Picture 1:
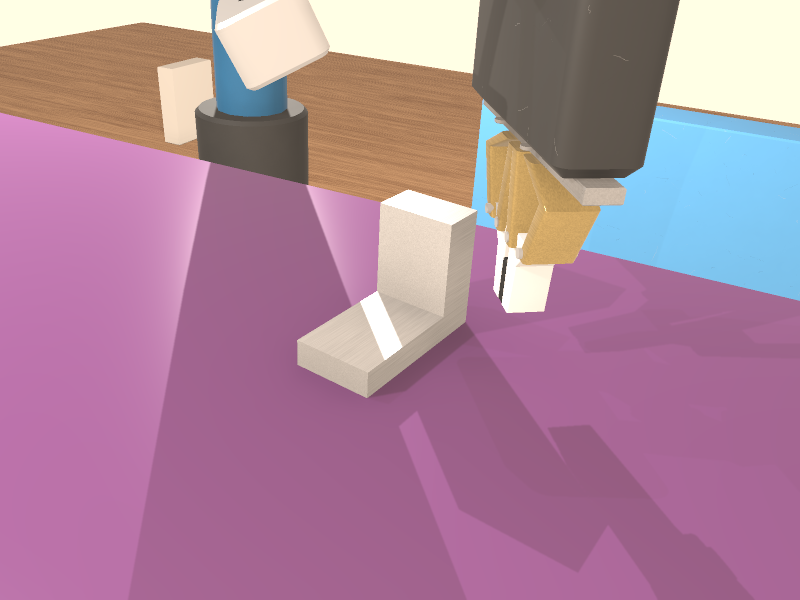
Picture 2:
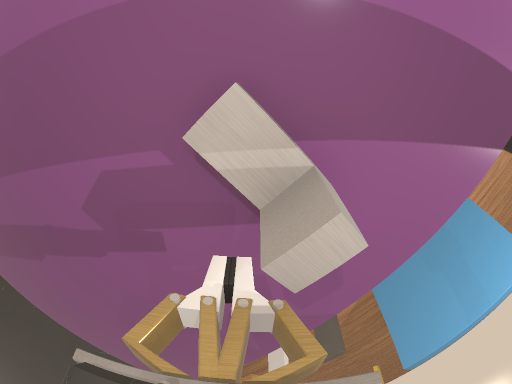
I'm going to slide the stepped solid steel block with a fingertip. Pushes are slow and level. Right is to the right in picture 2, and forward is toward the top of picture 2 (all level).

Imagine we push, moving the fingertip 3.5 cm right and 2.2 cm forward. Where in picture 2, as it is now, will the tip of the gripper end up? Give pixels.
(298, 236)

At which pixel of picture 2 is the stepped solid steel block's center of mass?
(283, 191)

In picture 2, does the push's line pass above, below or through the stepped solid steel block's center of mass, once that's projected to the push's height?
Below it

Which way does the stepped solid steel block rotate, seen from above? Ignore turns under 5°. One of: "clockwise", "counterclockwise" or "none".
counterclockwise

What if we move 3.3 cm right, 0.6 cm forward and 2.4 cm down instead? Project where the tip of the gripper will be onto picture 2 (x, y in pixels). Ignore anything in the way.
(287, 233)

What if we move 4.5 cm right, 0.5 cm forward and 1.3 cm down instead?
(308, 245)
